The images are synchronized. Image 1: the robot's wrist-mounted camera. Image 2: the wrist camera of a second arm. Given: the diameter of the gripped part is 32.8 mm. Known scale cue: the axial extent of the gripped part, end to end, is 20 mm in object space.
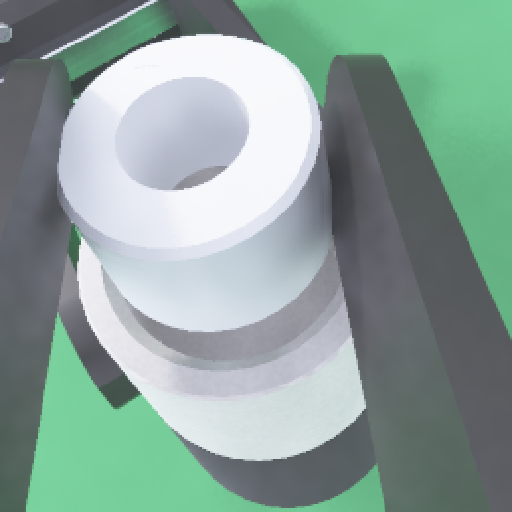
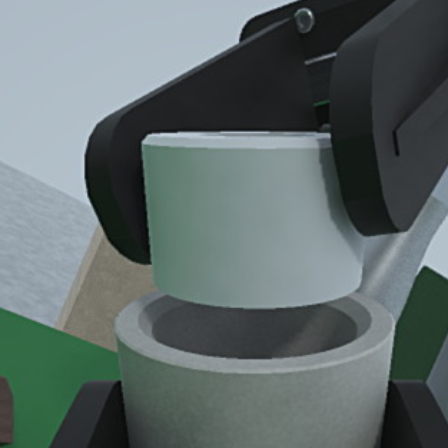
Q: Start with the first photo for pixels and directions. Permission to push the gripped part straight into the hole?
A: Yes. It's lined up and straight, so push it straight in.
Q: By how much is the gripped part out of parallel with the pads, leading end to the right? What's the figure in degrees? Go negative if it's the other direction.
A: +12
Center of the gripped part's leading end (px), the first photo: [215, 216]
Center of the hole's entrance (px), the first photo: [227, 237]
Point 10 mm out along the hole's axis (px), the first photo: [212, 201]
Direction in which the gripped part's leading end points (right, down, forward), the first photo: [0.22, 0.63, 0.74]
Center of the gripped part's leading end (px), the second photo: [256, 276]
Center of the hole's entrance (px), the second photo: [254, 313]
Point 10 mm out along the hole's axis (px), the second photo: [254, 252]
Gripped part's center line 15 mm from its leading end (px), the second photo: [257, 175]
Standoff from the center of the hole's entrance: 6.2 mm
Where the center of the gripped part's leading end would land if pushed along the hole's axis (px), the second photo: [256, 313]
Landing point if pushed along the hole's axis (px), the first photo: [224, 237]
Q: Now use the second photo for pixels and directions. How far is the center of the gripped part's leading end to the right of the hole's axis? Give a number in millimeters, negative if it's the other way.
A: +0.3
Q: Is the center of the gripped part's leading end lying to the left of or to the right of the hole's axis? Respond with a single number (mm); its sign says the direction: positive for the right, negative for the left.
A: +0.3
